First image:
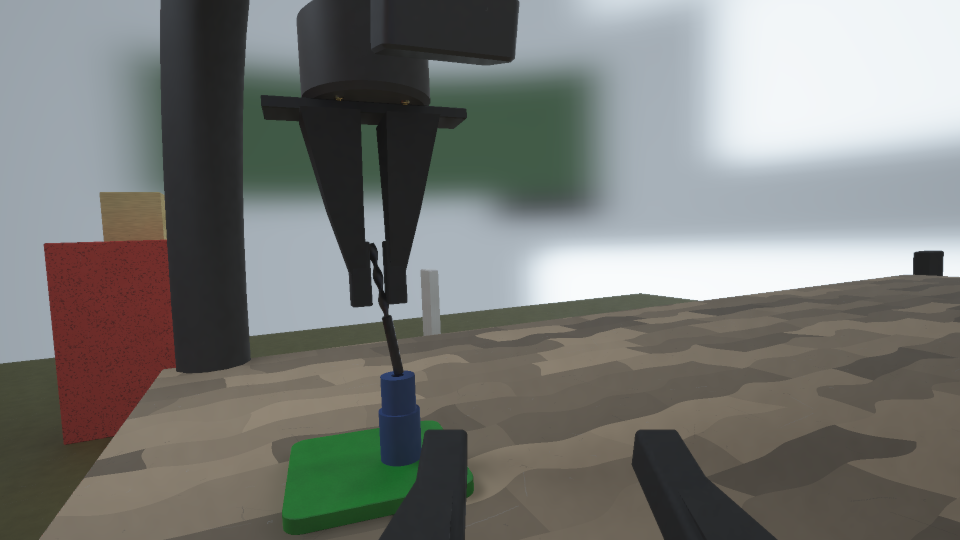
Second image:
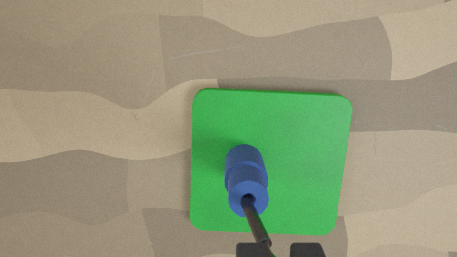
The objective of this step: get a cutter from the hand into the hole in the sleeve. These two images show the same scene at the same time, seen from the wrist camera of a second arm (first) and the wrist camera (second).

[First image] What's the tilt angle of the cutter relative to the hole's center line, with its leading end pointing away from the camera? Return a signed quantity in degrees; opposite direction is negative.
+2

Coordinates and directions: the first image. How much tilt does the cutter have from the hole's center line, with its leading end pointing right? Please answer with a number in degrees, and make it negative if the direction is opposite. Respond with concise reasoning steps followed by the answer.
Leading end at [399, 373]
50 mm back along its center line: [380, 289]
If it were straight, that would be at [394, 287]
The difference has a component of 14.1 px left
At about 1.8 px/mm, that's 14.1 / 1.8 = 7.8 mm
Its rear end leans asin(7.8 / 50) = 9° that way, so its leading end points right
Answer: +9

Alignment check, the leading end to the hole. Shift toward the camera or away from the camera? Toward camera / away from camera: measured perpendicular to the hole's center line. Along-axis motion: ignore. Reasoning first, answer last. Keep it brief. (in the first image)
The first image: leading end at [399, 373], hole at [397, 375]
The second image: leading end at [246, 202], hole at [248, 199]
Let g be the gap along the axis, d the offset away from the first image's camera, and s the offset to the right in the first image
s ≈ 0.9 mm
In the first image it looks 0.8 mm out along the axis: 0.96 g + 0.27 d = 0.8
In the second image it looks 1.1 mm out along the axis: 0.47 g + 0.84 d - 0.27 s = 1.1
Solving: g = 0.5 mm, d = 1.3 mm
Answer: Toward

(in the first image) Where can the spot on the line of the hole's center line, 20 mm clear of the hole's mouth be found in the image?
[395, 340]

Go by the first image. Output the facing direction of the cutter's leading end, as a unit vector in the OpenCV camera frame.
[0.18, 0.97, 0.12]

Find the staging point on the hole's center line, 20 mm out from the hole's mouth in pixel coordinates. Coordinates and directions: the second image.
[251, 222]

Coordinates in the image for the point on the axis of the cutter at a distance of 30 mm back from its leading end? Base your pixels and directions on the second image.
[262, 238]

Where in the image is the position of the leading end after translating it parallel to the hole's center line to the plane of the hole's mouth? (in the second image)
[246, 201]

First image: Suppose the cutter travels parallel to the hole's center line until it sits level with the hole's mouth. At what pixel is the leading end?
[399, 374]

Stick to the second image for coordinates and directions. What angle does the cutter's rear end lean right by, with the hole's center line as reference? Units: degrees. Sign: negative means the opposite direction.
+9

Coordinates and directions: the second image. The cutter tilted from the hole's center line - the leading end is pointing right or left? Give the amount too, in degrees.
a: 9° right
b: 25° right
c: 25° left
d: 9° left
d
